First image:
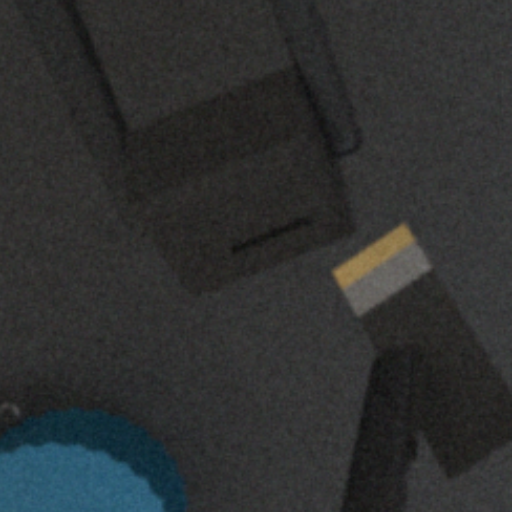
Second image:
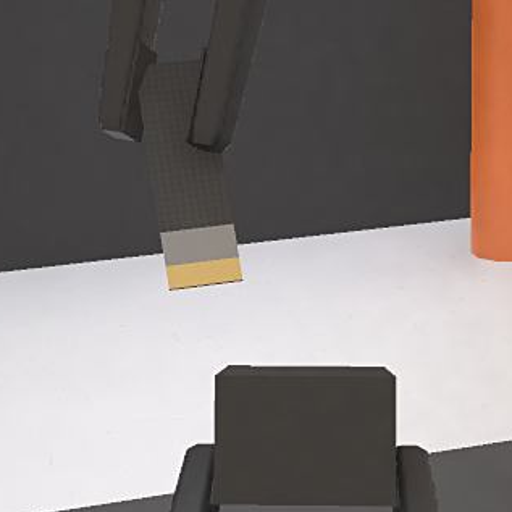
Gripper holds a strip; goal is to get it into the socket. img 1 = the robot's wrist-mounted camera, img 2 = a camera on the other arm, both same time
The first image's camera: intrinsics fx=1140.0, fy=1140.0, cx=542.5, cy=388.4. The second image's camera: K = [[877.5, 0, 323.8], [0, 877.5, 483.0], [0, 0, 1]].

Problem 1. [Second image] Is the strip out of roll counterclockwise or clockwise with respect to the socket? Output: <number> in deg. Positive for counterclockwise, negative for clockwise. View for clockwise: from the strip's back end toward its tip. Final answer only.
+7

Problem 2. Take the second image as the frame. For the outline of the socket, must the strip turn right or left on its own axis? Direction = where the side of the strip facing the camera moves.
left
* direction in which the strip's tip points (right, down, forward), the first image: [-0.45, -0.69, 0.57]
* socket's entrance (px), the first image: (272, 235)
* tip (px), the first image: (369, 249)
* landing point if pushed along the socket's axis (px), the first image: (354, 189)
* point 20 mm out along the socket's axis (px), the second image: (293, 257)
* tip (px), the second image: (206, 285)
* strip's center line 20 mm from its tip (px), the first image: (424, 341)

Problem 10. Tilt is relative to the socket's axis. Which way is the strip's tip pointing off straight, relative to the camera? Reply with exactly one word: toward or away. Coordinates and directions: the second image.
toward

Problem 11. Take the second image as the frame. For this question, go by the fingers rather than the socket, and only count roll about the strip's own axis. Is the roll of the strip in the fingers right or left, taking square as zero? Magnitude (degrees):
right, 23°
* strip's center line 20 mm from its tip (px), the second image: (188, 174)

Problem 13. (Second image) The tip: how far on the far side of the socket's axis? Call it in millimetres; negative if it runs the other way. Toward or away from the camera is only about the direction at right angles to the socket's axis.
-1

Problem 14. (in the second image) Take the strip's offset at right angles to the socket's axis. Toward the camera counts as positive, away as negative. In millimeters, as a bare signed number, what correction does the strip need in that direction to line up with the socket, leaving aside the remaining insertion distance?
-1
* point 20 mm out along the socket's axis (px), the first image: (286, 320)
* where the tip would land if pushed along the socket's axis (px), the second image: (205, 372)

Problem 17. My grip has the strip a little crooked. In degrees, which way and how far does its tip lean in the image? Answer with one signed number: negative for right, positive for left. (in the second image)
-10°
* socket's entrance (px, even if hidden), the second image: (292, 374)
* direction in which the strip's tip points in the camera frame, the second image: [0.17, 0.98, -0.13]

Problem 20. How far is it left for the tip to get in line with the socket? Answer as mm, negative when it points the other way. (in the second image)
-15

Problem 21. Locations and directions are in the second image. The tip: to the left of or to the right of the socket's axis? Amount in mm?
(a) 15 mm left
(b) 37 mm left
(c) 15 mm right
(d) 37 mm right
a

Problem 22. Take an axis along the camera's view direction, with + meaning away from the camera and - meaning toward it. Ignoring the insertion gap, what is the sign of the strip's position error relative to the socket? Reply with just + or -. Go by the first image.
-

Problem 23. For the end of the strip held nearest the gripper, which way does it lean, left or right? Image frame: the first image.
right
